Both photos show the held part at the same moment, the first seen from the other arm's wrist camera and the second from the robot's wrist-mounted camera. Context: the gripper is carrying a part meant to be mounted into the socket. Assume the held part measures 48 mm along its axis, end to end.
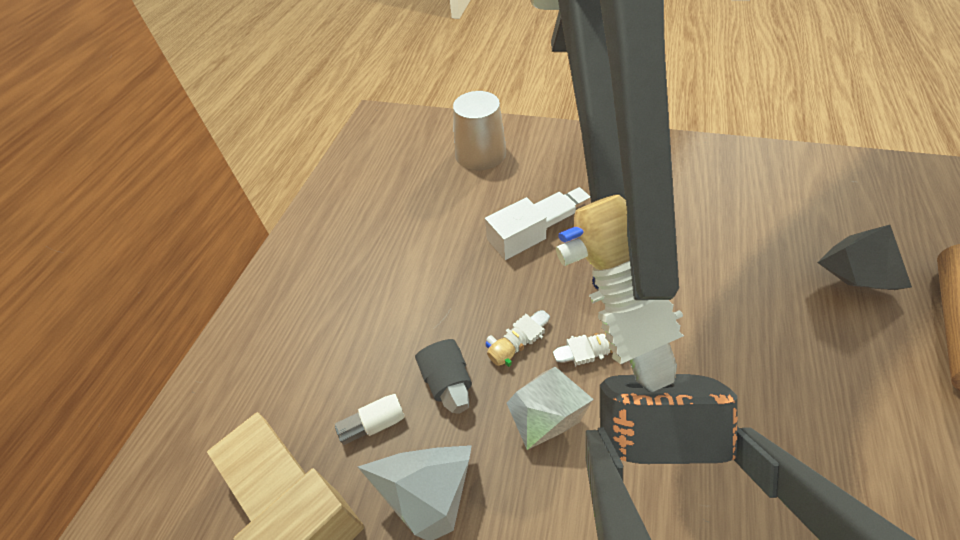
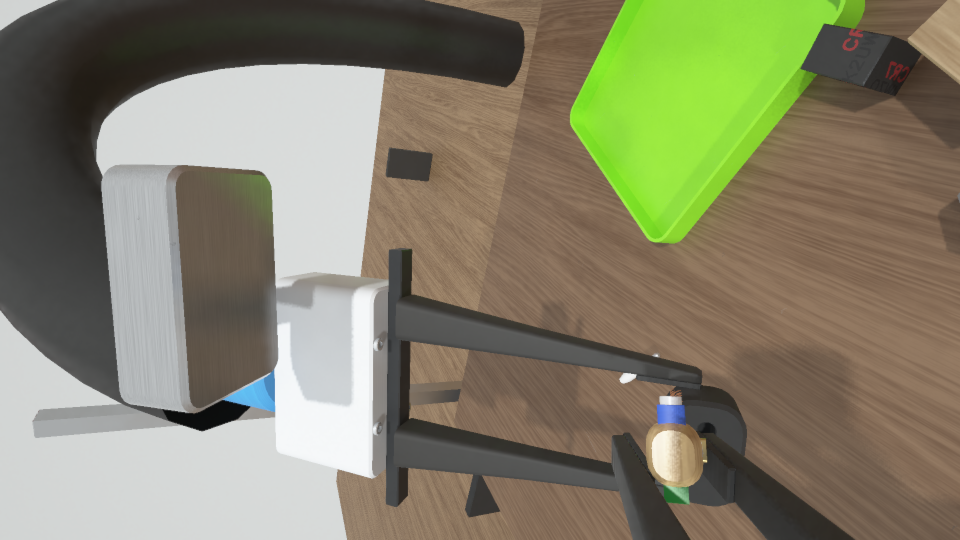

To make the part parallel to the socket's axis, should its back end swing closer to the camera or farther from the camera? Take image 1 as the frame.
Farther
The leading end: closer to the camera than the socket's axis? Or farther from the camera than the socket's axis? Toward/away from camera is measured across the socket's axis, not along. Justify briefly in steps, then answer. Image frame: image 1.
Image 1: leading end at [661, 385], socket at [649, 384]
Image 2: leading end at [676, 441], socket at [705, 442]
Let g be the gap along the axis, d the offset away from image 1's camera, and s the offset to the right in image 1
s ≈ 2.8 mm
In image 1 it looks 0.0 mm out along the axis: 0.96 g + 0.28 d = 0.0
In image 2 it looks -7.8 mm across the axis (right is positive): 0.81 d - 0.58 s = -7.8
Solving: g = 2.2 mm, d = -7.6 mm
Final answer: Closer
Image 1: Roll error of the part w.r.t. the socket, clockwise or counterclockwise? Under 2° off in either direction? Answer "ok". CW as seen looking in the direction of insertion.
Counterclockwise
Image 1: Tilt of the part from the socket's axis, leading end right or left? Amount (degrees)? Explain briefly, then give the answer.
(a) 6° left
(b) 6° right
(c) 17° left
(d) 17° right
Leading end at [661, 385]
30 mm back along its center line: [621, 273]
If it were straight, that would be at [661, 263]
The difference has a component of 39.4 px left
At about 4.38 px/mm, that's 39.4 / 4.38 = 9.0 mm
Its back end leans asin(9.0 / 30) = 17° that way, so its leading end points right
Final answer: d
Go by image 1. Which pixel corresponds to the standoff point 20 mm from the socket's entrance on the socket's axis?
[649, 309]
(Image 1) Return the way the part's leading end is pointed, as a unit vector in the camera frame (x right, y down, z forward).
[0.36, 0.92, 0.15]
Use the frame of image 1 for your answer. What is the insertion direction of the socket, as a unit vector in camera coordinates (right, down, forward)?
[0.02, 1.00, 0.07]
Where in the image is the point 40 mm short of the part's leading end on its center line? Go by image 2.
[674, 452]
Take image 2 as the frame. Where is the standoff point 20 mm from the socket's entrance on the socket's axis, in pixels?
[713, 475]
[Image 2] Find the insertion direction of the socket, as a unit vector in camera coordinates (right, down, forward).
[0.31, -0.12, 0.94]
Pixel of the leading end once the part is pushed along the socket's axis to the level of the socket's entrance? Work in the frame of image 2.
[676, 438]
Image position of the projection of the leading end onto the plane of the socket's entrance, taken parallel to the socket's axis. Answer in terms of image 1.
[661, 394]
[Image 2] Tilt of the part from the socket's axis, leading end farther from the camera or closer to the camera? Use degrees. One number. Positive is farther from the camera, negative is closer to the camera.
+21
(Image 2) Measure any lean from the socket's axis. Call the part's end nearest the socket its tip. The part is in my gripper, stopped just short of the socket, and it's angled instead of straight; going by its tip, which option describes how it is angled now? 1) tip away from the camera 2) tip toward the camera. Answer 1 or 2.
1
